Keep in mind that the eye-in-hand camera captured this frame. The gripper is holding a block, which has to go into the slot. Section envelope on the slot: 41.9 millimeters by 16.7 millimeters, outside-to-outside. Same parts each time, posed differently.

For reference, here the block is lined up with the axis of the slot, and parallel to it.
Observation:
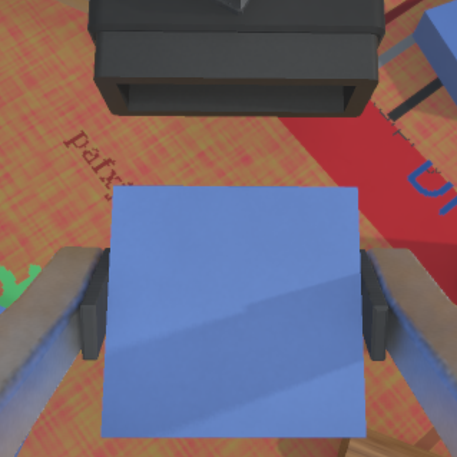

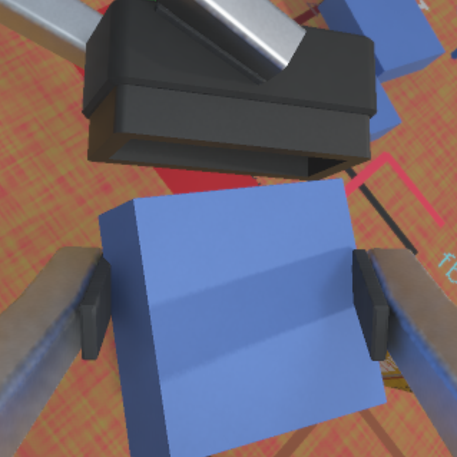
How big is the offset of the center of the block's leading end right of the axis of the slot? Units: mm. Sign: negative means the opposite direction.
-1
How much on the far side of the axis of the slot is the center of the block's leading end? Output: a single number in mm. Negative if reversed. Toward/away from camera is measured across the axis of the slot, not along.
-7
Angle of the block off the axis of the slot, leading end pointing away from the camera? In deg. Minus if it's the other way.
-3
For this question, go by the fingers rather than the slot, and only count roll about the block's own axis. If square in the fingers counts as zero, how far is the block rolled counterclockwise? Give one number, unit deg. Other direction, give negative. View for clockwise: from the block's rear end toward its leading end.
-29
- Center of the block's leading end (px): (223, 196)
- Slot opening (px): (228, 159)

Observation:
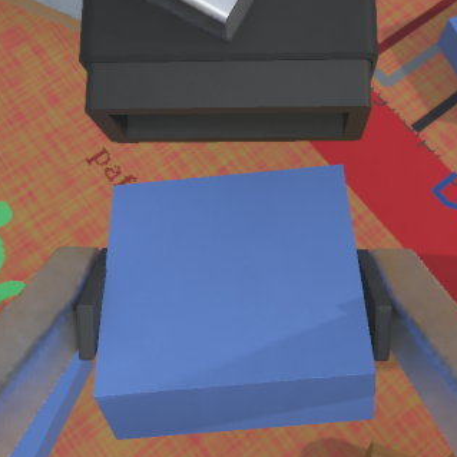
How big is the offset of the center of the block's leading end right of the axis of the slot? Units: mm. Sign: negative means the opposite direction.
0
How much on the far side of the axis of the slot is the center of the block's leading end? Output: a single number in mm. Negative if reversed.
6
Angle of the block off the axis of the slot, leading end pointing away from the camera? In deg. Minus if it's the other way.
28
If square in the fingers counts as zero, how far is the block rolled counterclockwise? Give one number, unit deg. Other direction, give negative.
6
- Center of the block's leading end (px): (232, 201)
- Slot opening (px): (231, 126)

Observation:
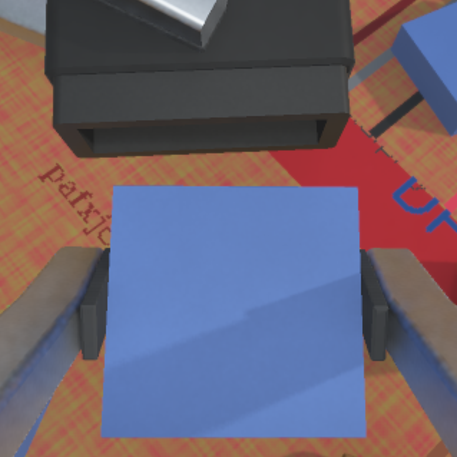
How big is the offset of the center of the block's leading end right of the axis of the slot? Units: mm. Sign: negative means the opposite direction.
5
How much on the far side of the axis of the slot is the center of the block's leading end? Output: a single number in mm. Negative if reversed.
4
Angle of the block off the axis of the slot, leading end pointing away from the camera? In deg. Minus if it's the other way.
-1
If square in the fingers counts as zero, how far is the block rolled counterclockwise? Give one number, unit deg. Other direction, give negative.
0
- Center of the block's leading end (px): (235, 194)
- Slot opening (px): (204, 137)

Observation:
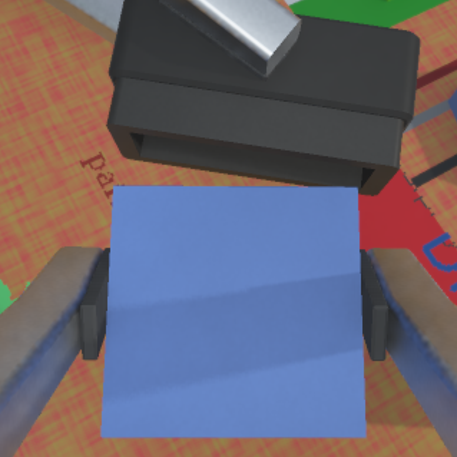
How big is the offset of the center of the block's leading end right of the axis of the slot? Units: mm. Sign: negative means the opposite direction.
-2
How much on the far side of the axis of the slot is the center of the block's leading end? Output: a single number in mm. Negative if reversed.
2
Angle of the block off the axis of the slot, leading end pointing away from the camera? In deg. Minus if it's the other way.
-1
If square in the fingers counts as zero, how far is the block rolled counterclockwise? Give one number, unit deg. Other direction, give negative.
0
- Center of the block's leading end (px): (235, 194)
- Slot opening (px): (250, 162)

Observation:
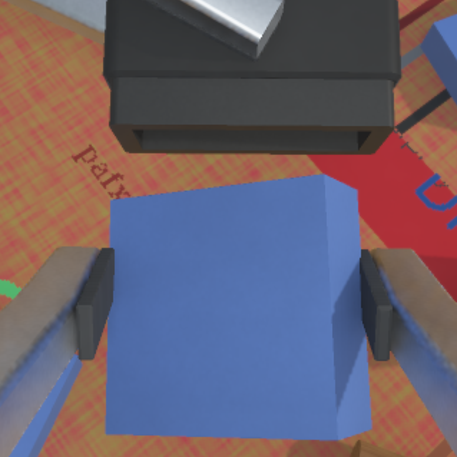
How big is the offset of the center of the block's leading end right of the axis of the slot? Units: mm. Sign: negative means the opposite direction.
-3
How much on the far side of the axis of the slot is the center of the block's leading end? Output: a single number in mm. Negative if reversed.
-2
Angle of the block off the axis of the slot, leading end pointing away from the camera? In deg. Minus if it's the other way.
2
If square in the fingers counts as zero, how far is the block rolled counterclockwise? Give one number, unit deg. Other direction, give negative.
27
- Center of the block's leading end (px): (232, 194)
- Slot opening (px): (251, 140)

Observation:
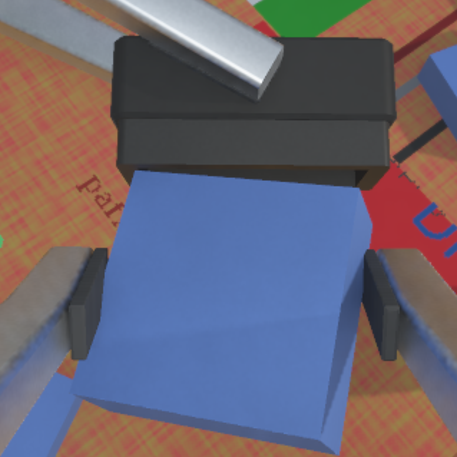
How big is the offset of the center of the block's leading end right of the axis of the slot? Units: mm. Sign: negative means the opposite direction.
0
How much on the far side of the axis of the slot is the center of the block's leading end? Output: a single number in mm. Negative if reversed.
-7
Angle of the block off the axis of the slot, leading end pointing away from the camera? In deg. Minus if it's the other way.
11
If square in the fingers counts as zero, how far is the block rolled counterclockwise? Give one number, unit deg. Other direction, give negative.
17
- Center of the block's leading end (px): (253, 197)
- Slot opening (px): (252, 178)

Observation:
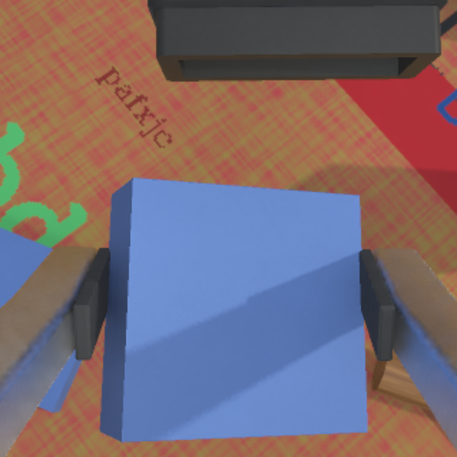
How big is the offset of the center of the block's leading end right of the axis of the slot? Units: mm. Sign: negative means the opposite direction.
-11
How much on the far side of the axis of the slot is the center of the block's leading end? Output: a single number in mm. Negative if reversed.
-2
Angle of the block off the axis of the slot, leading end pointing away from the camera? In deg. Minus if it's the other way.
8
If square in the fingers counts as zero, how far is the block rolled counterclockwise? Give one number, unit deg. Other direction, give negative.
-21
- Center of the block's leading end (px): (235, 194)
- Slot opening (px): (294, 68)
